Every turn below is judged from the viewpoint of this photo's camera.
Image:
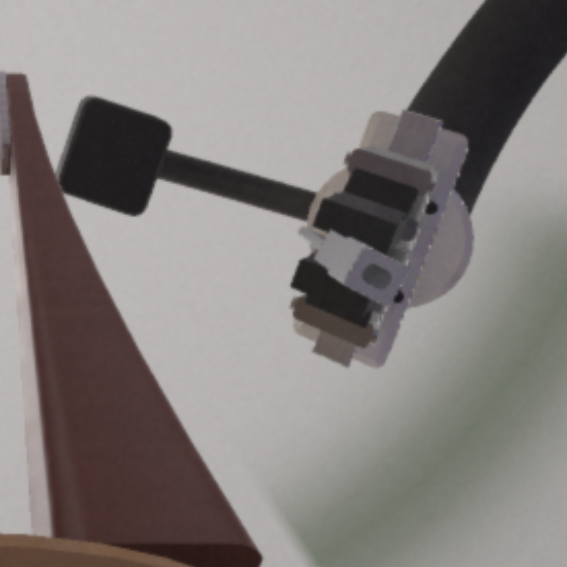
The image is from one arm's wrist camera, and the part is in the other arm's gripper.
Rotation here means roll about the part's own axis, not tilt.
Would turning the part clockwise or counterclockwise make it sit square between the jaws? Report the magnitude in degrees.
counterclockwise, 9°

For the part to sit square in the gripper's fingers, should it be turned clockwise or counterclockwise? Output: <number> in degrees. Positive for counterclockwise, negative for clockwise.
9
